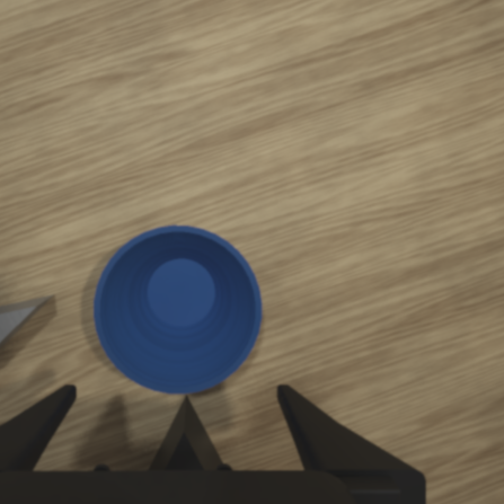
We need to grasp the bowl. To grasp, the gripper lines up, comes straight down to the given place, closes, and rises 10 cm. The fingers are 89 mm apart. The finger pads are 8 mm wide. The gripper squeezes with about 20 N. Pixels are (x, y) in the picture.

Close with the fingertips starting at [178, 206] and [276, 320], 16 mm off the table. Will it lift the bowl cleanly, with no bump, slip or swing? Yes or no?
No
